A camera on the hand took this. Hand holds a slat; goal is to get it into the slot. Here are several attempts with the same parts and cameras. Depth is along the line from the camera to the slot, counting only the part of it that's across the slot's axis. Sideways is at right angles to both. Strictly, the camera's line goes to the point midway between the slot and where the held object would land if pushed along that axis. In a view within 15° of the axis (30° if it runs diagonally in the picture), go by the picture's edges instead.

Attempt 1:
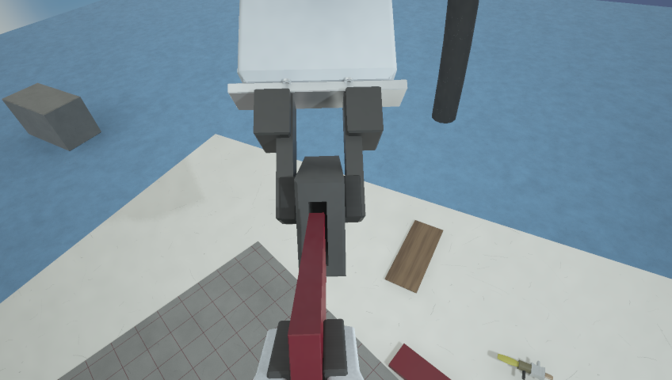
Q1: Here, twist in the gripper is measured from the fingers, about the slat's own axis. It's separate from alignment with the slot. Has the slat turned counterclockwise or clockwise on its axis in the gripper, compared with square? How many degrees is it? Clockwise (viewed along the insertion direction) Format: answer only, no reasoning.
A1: 0.0°

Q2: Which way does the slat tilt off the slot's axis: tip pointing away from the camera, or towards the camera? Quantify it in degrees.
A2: 0.0°

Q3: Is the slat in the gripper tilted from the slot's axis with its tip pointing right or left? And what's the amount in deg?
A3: 0.0°

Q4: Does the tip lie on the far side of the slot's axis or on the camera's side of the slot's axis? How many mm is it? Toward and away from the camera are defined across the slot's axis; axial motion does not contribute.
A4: 0.0 mm

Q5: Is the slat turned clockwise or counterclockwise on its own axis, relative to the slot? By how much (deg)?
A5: 0.0°

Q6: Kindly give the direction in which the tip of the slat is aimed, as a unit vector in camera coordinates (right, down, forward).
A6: [-0.02, -0.23, 0.97]

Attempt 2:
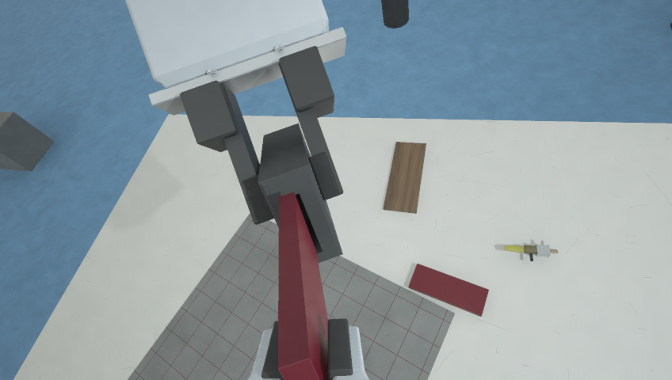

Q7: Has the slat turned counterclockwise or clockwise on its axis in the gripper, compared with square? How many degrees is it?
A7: 15.0° counterclockwise

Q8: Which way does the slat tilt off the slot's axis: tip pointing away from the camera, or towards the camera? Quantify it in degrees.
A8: 0.7° away

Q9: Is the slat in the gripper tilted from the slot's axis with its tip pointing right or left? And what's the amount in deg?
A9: 0.5° right

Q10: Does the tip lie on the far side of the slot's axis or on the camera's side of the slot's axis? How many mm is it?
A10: 6.1 mm to the camera's side

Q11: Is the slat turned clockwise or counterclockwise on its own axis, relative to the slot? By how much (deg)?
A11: 1.6° clockwise

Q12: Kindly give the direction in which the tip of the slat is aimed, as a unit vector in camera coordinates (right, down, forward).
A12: [-0.15, -0.39, 0.91]

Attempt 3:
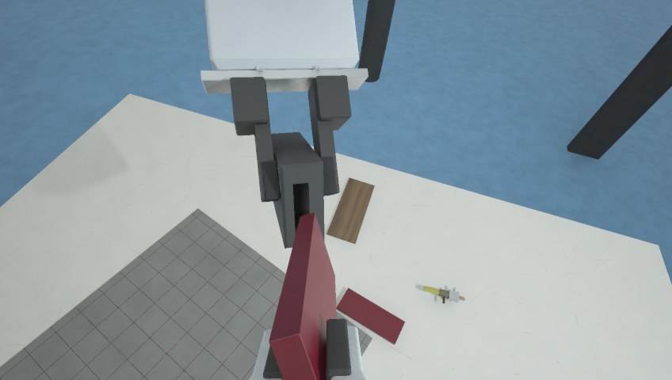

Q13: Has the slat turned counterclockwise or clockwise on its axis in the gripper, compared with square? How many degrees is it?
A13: 15.1° counterclockwise

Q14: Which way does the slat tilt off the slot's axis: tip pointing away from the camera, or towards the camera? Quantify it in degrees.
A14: 12.0° away

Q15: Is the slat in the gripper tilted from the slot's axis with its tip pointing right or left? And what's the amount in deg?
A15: 10.0° right

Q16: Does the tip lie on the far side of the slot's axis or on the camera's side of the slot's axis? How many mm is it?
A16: 2.2 mm to the camera's side

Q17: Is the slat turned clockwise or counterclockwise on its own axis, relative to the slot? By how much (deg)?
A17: 15.1° counterclockwise

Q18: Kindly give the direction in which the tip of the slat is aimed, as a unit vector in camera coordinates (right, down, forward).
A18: [-0.02, -0.23, 0.97]

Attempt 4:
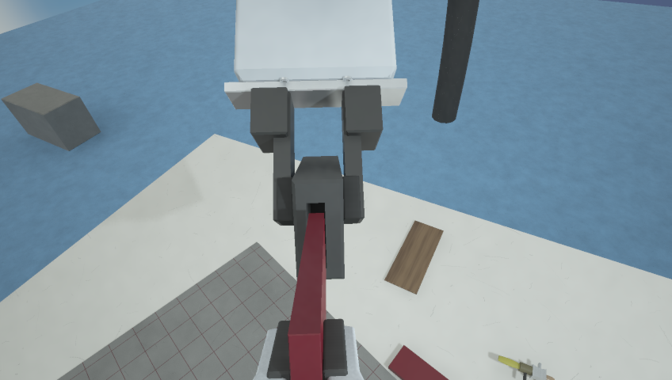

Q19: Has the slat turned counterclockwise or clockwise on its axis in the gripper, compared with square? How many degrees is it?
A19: 0.0°

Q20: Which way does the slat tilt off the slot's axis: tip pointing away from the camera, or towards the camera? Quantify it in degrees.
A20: 0.1° away

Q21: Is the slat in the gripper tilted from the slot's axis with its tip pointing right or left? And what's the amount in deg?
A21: 0.0°

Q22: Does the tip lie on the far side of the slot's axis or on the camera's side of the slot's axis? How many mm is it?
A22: 0.5 mm to the far side

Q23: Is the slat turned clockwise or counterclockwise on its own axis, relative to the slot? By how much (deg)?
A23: 0.0°

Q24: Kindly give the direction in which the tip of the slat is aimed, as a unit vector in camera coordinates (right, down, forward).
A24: [-0.02, -0.23, 0.97]

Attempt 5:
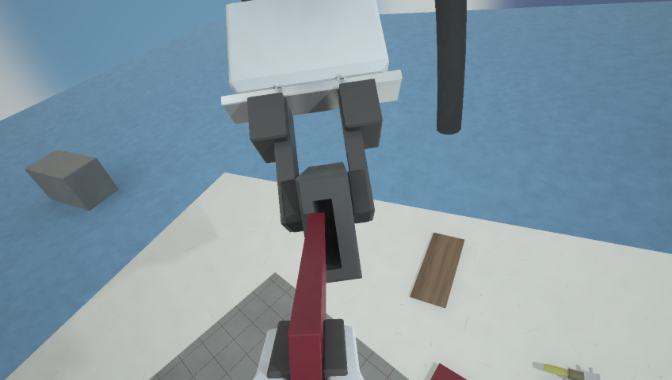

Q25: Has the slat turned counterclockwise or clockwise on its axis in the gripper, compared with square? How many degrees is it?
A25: 0.0°

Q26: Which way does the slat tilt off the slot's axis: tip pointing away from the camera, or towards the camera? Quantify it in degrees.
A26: 5.3° towards

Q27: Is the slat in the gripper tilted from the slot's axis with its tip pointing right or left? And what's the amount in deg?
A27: 1.7° left

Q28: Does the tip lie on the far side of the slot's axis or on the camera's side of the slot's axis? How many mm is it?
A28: 4.5 mm to the far side

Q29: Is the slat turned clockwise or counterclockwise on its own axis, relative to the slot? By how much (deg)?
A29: 6.9° clockwise

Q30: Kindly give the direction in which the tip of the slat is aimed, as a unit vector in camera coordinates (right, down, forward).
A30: [-0.02, -0.23, 0.97]

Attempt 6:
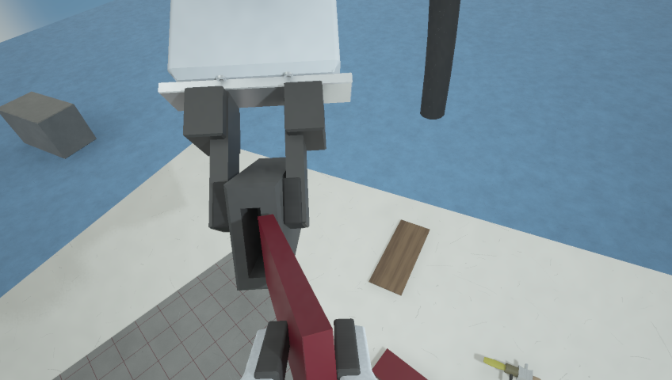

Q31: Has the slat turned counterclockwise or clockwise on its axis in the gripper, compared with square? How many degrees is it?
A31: 2.8° counterclockwise

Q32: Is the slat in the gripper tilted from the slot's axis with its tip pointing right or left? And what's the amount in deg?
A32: 15.1° left

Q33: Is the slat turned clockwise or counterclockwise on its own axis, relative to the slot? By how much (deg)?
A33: 1.2° counterclockwise

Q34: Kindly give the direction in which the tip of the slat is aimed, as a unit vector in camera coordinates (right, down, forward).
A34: [-0.31, -0.22, 0.92]

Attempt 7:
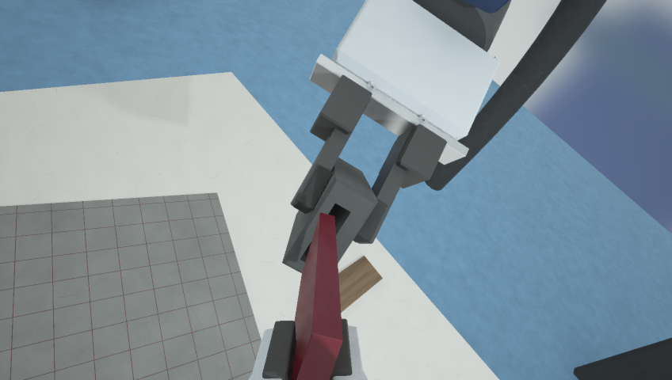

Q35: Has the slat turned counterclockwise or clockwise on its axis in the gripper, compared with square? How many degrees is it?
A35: 17.7° clockwise

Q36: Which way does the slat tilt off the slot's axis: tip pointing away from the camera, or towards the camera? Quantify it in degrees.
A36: 0.0°

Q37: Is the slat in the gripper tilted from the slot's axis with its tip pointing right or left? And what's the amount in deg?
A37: 0.0°

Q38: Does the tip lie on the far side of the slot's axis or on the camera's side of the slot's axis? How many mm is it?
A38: 0.5 mm to the far side

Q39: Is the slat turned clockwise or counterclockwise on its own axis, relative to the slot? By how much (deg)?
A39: 14.8° counterclockwise

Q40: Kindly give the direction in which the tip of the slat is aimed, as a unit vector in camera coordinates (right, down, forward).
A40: [-0.02, -0.23, 0.97]

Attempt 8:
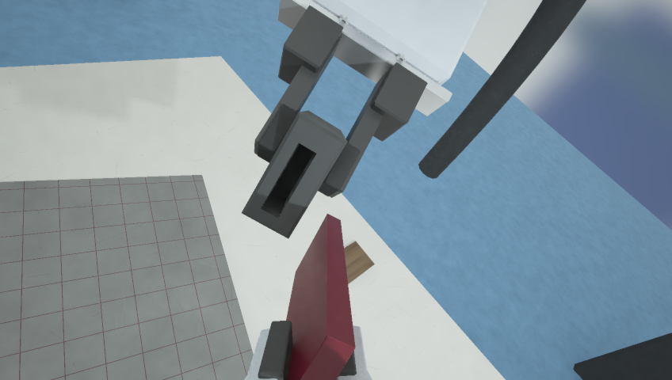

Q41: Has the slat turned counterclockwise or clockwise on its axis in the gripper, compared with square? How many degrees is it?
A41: 29.2° clockwise

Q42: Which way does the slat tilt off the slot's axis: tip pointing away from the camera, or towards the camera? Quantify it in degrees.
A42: 0.0°

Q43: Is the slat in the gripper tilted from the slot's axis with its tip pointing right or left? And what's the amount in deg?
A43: 0.0°

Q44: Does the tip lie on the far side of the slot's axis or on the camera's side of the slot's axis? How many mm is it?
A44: 26.7 mm to the far side

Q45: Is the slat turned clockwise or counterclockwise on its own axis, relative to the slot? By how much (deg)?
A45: 3.2° counterclockwise

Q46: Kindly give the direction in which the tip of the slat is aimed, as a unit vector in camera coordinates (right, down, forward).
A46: [-0.02, -0.23, 0.97]
